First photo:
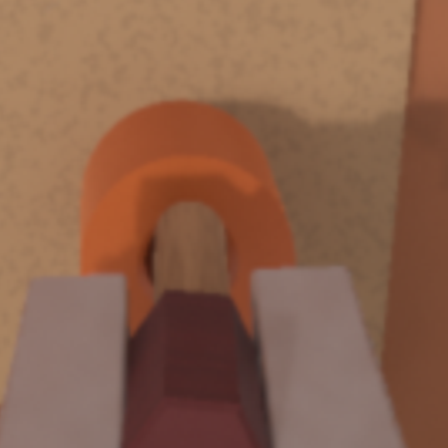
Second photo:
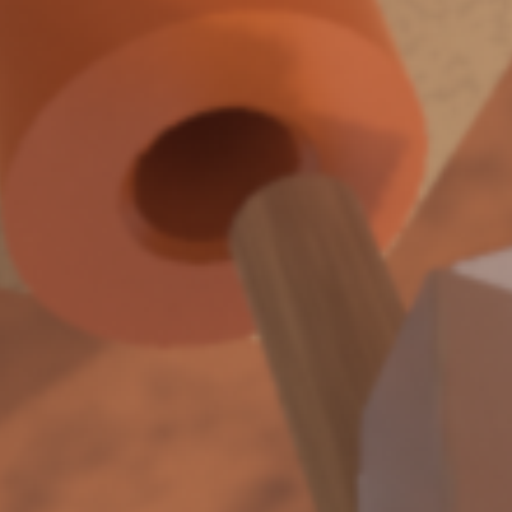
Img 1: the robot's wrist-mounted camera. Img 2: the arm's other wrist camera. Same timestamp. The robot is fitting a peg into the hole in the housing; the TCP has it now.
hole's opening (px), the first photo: [188, 263]
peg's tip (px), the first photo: [189, 236]
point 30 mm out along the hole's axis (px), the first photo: [209, 403]
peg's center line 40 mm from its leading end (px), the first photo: [195, 431]
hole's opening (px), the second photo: [220, 186]
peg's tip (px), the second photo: [296, 229]
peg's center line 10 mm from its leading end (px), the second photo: [346, 363]
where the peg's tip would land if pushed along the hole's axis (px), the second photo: [286, 196]
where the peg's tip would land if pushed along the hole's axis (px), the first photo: [188, 226]
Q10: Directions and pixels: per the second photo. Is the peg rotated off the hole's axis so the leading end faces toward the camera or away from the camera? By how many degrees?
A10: away, 2 deg
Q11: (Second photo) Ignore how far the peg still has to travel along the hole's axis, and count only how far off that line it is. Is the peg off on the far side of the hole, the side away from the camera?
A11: Yes
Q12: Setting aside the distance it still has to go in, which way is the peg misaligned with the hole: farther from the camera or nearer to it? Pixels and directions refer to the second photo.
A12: Farther
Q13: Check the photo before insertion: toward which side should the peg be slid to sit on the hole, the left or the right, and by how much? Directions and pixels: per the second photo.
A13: The left, 3.2 mm
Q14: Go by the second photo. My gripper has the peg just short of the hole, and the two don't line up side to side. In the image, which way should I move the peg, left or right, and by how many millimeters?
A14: Left, 3.2 mm
